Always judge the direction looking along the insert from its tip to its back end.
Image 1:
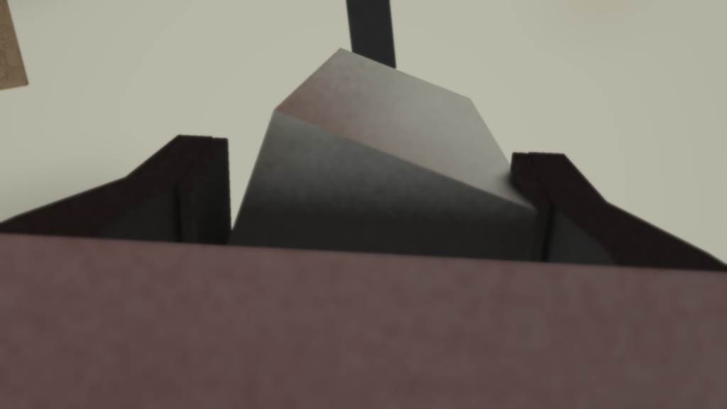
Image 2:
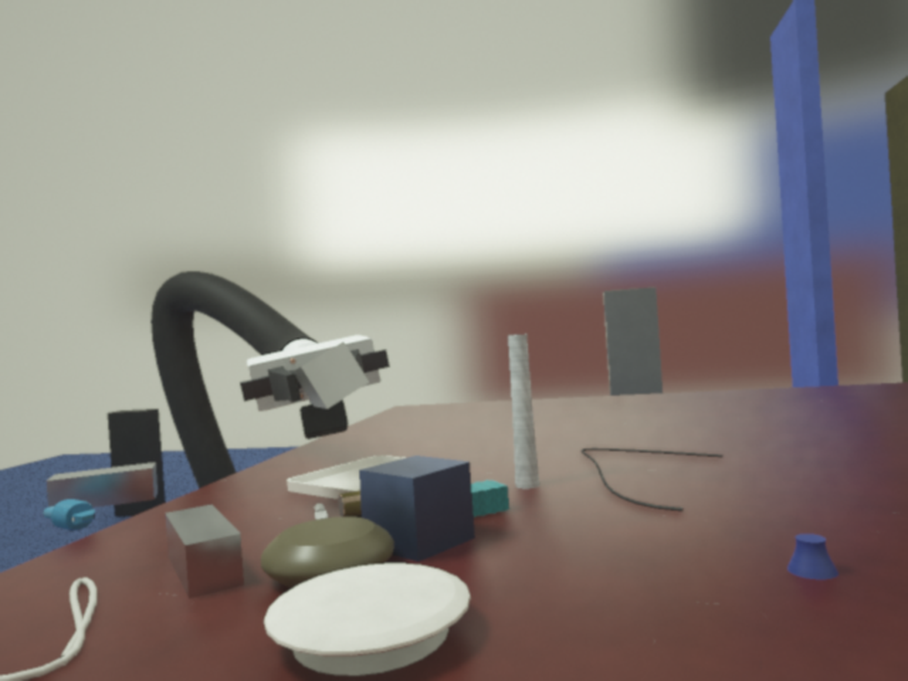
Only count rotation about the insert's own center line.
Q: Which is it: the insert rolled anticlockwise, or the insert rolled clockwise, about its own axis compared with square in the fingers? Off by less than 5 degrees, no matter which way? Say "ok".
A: anticlockwise
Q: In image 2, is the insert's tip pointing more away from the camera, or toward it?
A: toward
